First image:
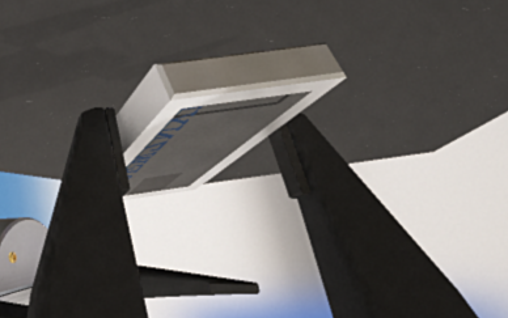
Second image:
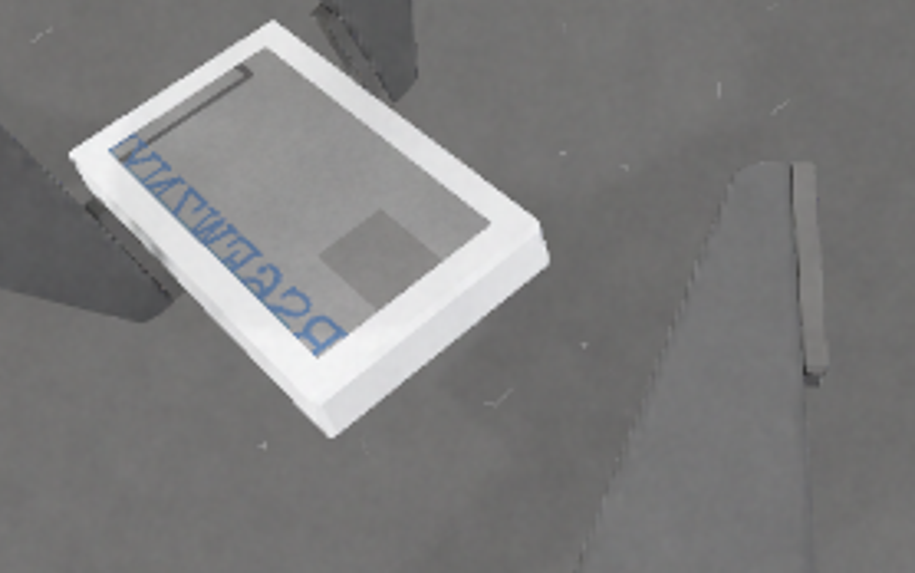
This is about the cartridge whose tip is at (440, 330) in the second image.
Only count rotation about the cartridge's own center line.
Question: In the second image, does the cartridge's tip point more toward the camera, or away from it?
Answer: Toward

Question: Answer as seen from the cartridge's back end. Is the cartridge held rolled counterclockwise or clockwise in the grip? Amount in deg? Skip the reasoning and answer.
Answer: 9° counterclockwise
